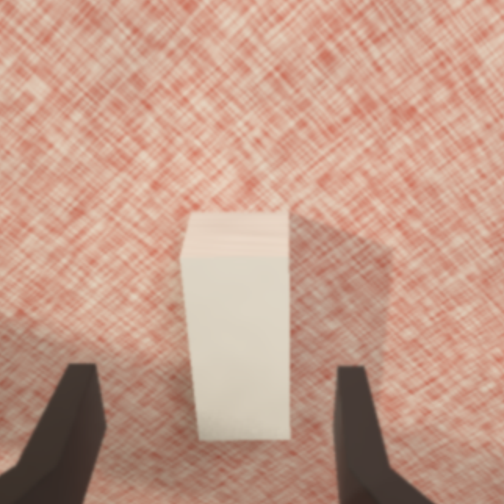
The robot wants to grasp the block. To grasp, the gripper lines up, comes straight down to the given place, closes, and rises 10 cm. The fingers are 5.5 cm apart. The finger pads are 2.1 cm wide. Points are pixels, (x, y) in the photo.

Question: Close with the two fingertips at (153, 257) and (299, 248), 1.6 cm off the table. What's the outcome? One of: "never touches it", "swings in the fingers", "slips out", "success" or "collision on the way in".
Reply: success
